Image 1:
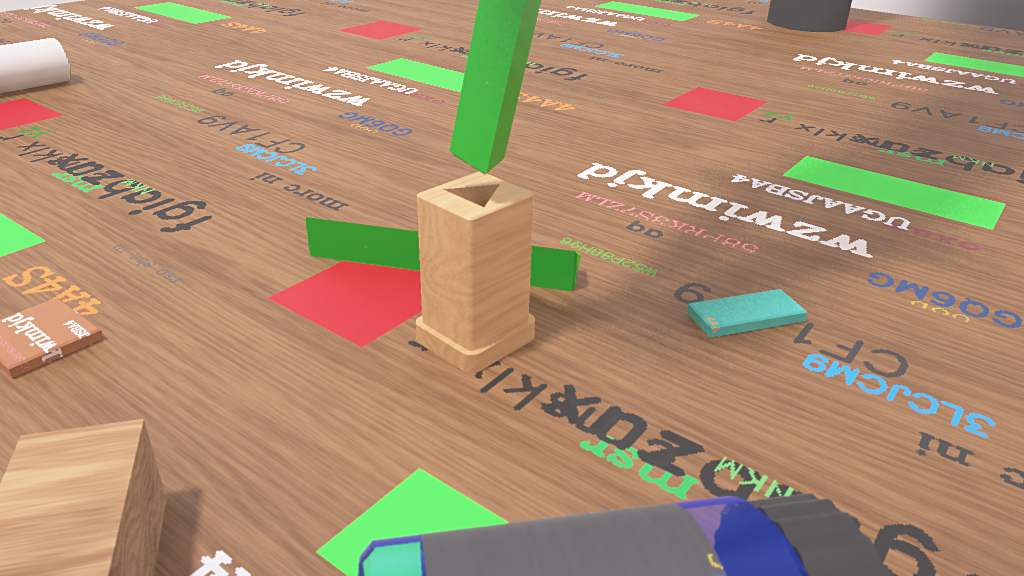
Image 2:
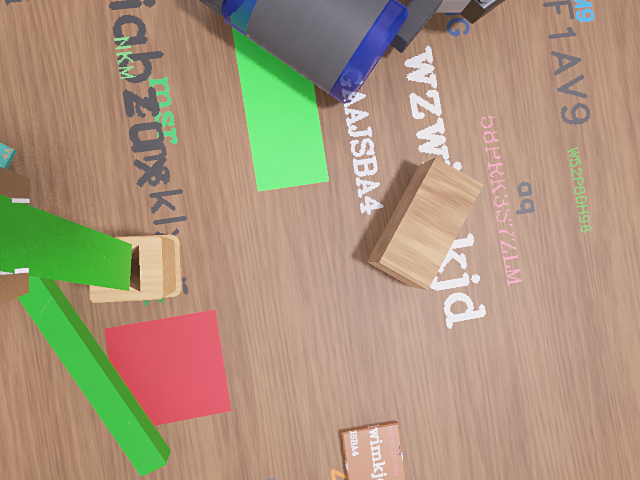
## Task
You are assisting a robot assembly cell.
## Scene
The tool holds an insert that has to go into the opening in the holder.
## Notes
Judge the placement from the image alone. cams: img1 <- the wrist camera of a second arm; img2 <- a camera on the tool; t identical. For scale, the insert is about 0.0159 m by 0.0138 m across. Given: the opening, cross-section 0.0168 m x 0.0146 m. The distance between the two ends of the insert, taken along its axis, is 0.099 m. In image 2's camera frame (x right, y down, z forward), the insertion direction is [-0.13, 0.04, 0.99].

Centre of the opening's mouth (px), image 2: [125, 269]
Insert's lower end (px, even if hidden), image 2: [118, 267]
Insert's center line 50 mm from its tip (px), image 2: [44, 249]
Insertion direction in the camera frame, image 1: [-0.02, 0.86, 0.51]
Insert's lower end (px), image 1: [479, 164]
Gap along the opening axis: 8.7 mm
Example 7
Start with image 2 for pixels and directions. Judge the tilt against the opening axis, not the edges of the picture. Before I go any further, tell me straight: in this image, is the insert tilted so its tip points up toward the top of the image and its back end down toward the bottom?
No
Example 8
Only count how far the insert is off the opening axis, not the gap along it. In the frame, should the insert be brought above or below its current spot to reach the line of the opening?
Below
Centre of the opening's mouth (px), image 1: [475, 193]
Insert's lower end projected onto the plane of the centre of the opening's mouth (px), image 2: [123, 267]
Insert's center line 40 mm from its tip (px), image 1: [511, 15]
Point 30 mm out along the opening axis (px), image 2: [106, 271]
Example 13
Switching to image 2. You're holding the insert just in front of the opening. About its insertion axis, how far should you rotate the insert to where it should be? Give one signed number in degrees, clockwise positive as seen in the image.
-4°
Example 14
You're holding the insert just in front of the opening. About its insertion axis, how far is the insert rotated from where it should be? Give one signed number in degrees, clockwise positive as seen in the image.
+4°
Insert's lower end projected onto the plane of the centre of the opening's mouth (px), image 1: [479, 193]
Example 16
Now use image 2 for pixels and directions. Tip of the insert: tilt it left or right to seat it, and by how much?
Left by 10°
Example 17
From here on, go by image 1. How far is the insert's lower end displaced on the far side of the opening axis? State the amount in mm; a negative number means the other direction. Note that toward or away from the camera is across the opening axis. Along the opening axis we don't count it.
0.1
